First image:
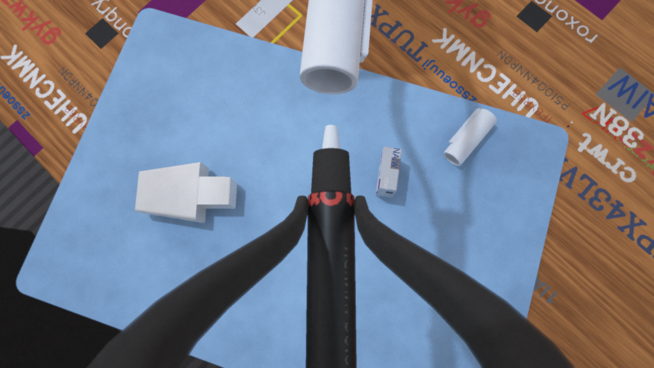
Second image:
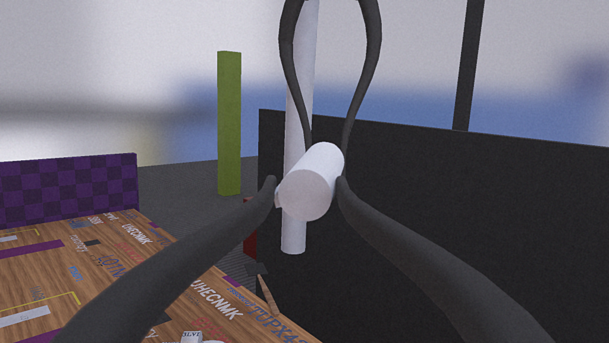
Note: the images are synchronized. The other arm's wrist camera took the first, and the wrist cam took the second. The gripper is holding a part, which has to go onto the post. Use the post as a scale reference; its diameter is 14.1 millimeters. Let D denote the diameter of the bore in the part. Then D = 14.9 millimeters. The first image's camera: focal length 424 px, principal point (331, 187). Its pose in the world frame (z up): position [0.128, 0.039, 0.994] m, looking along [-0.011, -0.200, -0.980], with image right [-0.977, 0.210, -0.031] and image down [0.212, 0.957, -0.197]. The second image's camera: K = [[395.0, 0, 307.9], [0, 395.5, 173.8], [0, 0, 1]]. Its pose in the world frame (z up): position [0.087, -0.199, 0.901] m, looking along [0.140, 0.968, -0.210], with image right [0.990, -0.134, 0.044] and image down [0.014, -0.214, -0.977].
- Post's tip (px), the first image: (331, 127)
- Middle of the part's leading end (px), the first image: (328, 81)
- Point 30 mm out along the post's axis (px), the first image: (331, 52)
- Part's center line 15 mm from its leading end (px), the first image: (332, 39)
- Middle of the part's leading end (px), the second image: (324, 161)
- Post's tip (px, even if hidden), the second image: (322, 198)
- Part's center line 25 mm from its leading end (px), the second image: (316, 175)
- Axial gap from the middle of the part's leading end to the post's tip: 7.4 mm
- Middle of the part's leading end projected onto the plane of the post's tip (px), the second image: (324, 158)
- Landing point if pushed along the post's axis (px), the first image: (328, 102)
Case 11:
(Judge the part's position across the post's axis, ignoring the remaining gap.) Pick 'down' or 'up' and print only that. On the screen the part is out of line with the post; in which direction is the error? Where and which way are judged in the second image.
up
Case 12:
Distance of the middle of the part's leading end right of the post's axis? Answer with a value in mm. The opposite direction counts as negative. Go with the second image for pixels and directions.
1.0
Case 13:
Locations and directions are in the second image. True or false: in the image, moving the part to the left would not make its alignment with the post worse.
True
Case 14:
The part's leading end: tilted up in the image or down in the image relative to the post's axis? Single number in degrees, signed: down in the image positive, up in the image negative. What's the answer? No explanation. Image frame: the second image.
-1
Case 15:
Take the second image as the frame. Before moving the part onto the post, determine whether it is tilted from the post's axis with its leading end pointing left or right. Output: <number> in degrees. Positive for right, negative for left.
5
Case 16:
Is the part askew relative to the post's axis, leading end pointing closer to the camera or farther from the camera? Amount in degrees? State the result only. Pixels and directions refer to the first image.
1 degree closer
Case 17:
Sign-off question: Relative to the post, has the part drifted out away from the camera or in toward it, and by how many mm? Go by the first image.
In toward the camera, 20.4 mm
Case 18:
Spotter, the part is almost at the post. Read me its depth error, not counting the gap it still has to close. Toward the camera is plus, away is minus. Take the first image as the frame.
+20.4 mm
